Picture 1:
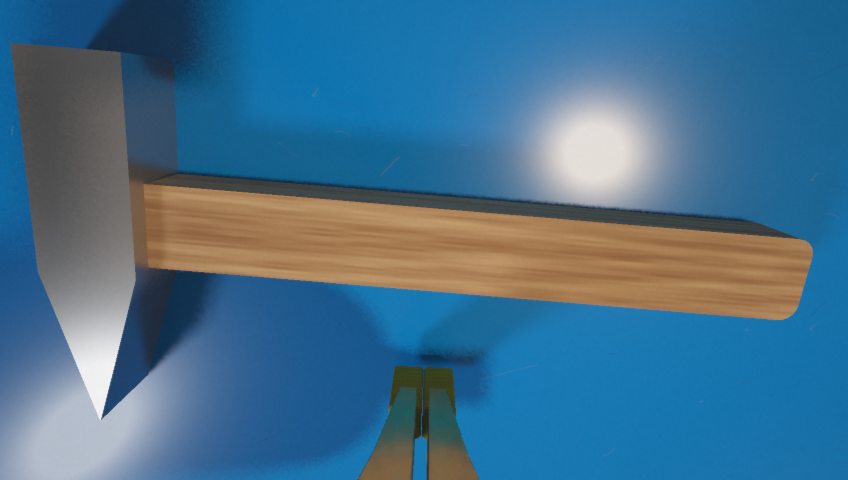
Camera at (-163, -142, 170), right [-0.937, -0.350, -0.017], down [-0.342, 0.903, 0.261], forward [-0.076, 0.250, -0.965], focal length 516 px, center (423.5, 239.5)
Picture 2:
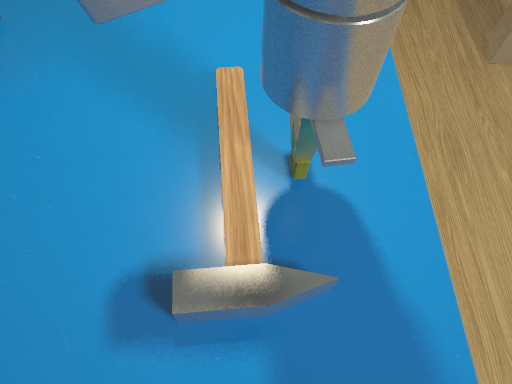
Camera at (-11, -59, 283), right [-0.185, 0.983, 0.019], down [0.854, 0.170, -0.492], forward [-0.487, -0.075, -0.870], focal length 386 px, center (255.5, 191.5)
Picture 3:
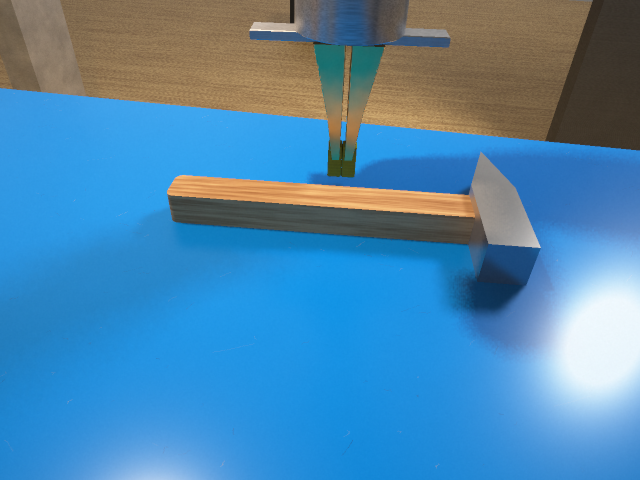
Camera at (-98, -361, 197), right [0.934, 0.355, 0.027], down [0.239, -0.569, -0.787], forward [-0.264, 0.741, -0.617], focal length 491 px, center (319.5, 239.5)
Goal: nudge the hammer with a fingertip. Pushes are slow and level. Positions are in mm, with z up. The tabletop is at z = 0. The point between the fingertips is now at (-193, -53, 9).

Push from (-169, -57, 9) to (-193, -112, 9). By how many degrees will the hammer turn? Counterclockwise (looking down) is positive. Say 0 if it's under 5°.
13
